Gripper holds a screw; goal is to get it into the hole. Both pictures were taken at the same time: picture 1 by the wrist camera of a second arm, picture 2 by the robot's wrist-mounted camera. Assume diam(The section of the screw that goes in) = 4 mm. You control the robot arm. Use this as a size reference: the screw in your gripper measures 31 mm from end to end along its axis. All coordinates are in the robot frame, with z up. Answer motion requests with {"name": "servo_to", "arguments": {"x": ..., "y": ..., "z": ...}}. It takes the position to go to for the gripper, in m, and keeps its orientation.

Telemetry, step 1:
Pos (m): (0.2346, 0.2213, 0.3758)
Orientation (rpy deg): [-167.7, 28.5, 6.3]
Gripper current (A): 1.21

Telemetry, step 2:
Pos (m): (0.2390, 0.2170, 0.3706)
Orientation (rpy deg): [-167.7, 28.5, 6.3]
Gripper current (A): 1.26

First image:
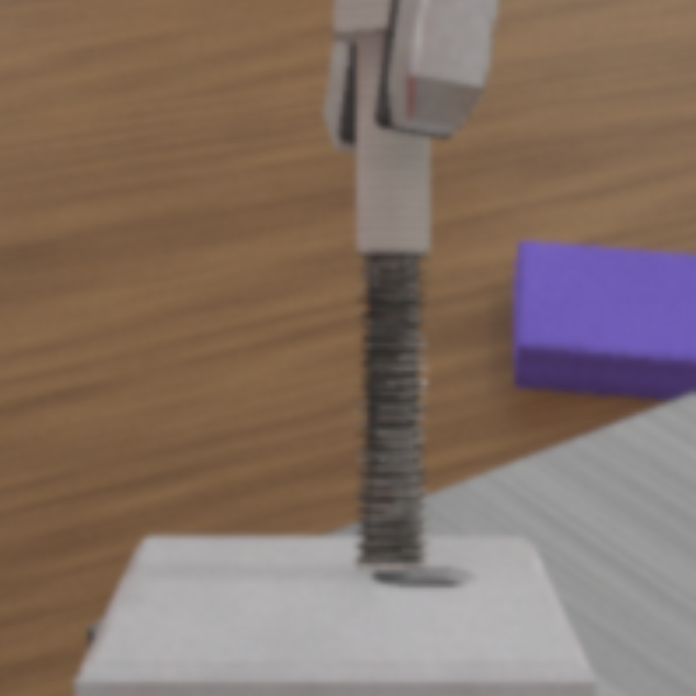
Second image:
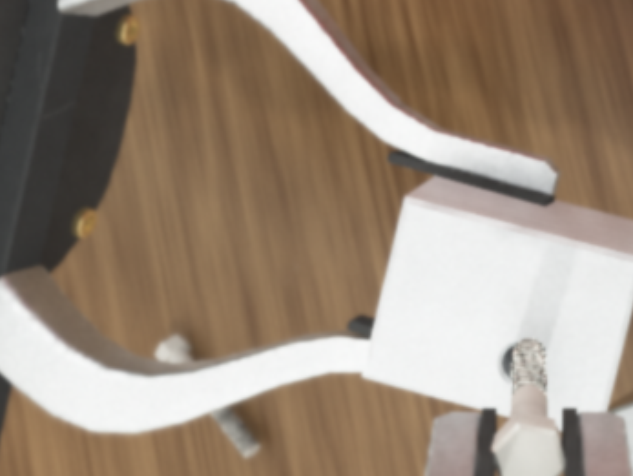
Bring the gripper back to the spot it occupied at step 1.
{"name": "servo_to", "arguments": {"x": 0.2346, "y": 0.2213, "z": 0.3758}}

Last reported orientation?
[-167.7, 28.5, 6.3]
